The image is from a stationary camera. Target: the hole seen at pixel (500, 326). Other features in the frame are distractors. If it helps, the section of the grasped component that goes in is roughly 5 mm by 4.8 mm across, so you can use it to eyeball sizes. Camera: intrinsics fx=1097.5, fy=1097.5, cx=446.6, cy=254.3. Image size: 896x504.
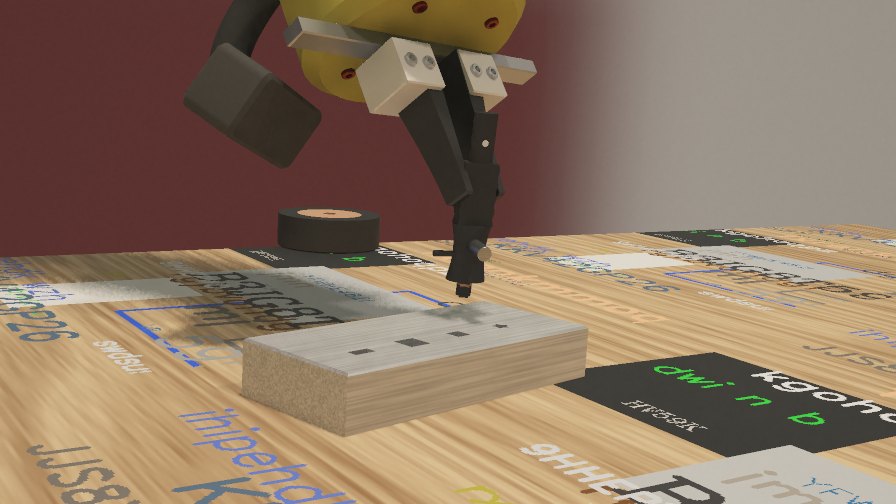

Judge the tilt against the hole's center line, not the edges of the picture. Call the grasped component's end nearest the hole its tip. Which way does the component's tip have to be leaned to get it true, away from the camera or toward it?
Toward
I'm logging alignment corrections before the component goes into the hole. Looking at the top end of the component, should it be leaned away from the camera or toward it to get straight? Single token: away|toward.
away
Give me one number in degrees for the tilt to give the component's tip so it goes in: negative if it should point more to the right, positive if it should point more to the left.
-4°
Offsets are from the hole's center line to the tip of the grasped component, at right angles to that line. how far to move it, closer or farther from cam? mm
closer, 13.6 mm
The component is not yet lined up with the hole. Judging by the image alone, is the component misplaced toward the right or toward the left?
Toward the left
